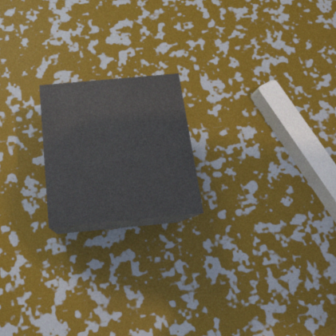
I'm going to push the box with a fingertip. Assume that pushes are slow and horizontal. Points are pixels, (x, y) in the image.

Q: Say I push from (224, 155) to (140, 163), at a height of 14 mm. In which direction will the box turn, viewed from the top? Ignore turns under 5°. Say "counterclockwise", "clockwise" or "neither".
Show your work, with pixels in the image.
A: In the image, it goes mostly left.
The center of mass is at (113, 159). Projected to the push's height, it's at (112, 165).
The push's line passes through the center of mass.
Pushing left, through the center of mass, slides it with almost no turn.
Answer: neither
